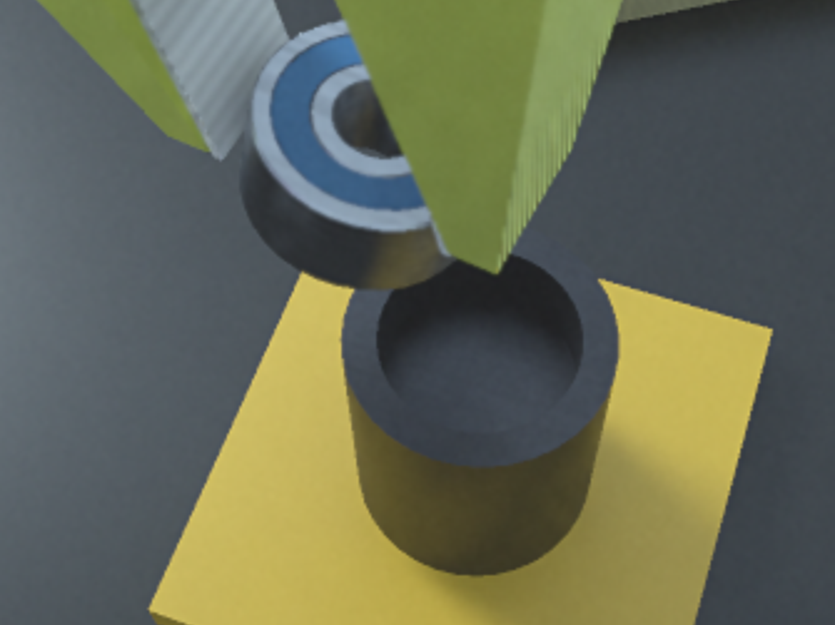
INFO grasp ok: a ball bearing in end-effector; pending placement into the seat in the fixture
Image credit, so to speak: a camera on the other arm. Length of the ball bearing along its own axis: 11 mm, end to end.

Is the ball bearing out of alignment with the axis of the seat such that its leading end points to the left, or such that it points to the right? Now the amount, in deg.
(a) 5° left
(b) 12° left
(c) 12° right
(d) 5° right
b

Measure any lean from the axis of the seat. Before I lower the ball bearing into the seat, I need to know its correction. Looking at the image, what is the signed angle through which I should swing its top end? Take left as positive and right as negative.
12°

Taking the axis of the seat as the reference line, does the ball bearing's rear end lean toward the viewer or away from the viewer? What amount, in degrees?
away, 1°

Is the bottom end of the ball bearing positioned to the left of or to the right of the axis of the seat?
left

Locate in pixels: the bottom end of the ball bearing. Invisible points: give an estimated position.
(361, 185)

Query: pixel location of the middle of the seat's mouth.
(479, 337)

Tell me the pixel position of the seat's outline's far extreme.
(475, 249)

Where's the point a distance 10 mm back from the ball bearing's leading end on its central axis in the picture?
(378, 123)

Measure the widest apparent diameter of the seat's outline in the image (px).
207 px

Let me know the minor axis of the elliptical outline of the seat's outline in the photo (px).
182 px

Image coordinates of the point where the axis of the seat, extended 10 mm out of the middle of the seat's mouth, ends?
(481, 295)

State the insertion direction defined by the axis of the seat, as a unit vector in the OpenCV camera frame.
[0.04, 0.49, 0.87]

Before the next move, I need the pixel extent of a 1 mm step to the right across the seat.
8.6

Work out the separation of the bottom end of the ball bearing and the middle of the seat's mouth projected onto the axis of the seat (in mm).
32.4 mm

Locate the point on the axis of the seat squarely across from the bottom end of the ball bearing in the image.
(486, 183)

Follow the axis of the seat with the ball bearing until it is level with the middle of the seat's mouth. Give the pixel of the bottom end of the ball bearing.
(375, 338)

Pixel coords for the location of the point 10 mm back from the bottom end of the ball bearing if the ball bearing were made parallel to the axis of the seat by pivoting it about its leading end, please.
(355, 124)

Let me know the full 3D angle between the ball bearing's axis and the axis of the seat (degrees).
12°
